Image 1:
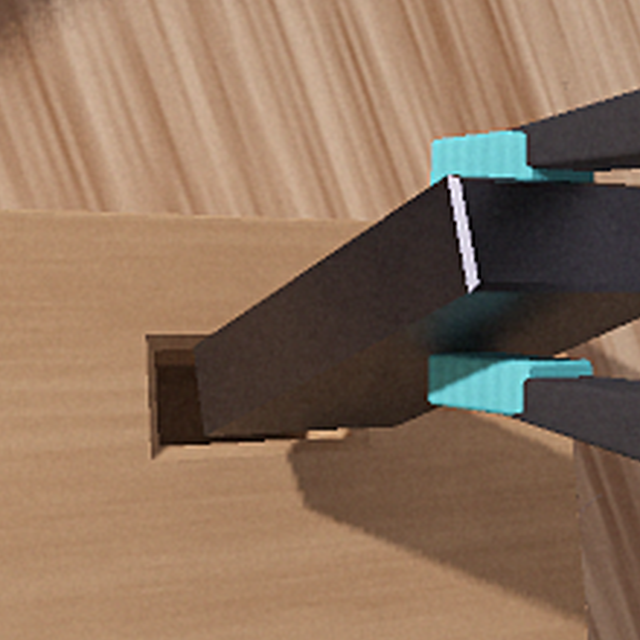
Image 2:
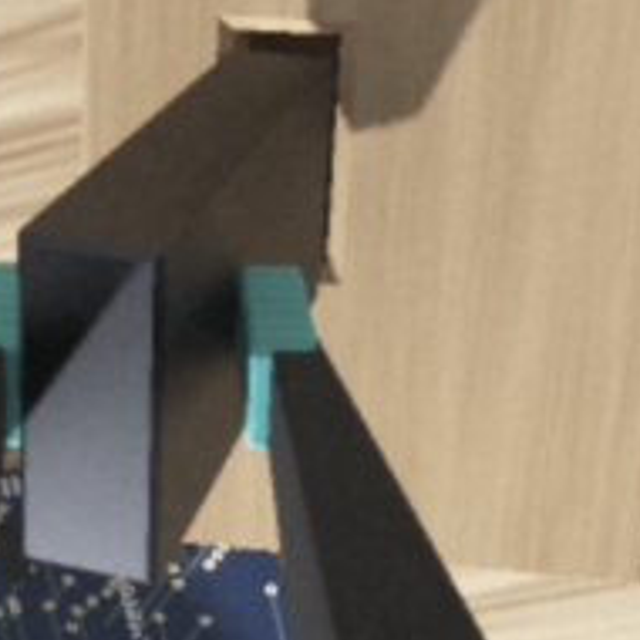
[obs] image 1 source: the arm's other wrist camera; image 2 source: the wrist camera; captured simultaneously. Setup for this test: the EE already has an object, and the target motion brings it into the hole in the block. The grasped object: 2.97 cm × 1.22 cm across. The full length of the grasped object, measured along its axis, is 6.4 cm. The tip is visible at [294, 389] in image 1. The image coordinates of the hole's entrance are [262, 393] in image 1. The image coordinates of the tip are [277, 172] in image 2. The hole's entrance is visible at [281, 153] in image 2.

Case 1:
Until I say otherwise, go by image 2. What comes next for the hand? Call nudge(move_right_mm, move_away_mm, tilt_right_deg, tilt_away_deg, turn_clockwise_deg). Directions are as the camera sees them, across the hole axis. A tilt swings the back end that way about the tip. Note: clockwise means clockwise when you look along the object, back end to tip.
nudge(0.1, 0.5, 11, -1, 0)
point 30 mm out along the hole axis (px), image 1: [372, 378]
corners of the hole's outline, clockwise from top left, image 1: [159, 348], [352, 345], [358, 436], [164, 446]
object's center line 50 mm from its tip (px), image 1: [503, 275]
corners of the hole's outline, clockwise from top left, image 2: [232, 31], [342, 37], [327, 270], [224, 263]
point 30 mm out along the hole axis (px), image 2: [266, 241]
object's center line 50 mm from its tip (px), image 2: [142, 345]
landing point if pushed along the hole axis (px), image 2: [281, 150]
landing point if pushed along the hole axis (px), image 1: [265, 393]

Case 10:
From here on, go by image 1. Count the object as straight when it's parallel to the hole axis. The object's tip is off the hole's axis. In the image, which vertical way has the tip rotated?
Down
